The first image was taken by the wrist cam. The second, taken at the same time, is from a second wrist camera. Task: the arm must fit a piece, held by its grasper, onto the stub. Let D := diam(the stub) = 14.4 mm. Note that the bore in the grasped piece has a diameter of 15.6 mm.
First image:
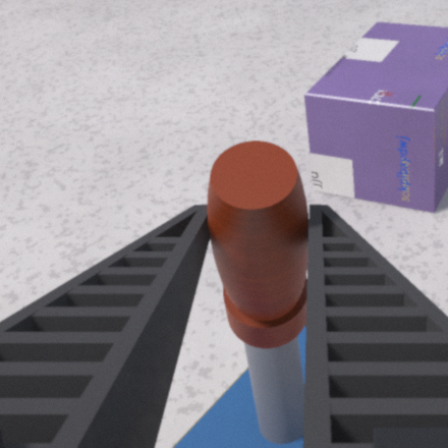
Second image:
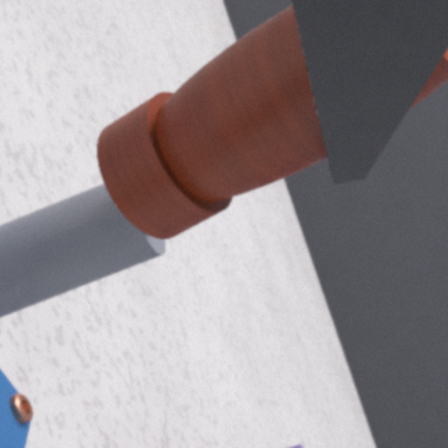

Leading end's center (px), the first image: (268, 310)
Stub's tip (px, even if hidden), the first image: (263, 288)
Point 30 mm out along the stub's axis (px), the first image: (247, 189)
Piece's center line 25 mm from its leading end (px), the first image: (262, 253)
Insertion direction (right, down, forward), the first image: [0.08, 0.86, 0.50]
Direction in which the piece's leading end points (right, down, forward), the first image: [0.00, 0.65, 0.76]
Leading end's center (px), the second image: (141, 182)
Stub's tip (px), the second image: (146, 214)
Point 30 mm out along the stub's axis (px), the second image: (313, 148)
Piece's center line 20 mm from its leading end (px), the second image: (242, 123)
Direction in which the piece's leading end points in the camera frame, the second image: [-0.82, 0.30, 0.48]
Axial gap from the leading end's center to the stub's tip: 4.5 mm
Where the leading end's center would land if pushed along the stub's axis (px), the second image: (115, 192)
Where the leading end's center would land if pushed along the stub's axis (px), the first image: (270, 324)

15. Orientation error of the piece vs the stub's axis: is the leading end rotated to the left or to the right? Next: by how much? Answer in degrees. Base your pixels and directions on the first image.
1° left

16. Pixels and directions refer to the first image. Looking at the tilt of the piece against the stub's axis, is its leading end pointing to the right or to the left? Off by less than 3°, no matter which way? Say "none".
none

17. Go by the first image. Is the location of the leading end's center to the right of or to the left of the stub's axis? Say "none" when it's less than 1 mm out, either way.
none

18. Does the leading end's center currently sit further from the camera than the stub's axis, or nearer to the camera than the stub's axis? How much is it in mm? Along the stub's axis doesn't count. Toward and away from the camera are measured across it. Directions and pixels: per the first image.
13.3 mm nearer

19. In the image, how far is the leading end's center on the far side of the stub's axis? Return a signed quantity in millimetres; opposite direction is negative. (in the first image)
-13.3

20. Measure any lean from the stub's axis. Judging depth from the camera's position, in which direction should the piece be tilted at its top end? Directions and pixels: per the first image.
Away from the camera's position

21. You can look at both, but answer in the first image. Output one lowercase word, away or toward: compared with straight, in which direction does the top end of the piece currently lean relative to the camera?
toward

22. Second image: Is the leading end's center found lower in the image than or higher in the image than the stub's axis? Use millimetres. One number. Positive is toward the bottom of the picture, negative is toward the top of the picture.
-4.9

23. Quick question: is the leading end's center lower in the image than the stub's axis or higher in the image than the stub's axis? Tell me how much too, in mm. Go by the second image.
4.9 mm higher

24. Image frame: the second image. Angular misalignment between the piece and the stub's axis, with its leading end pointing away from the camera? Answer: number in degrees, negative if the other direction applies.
19

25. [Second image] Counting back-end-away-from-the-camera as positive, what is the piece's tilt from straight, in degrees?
-19 degrees
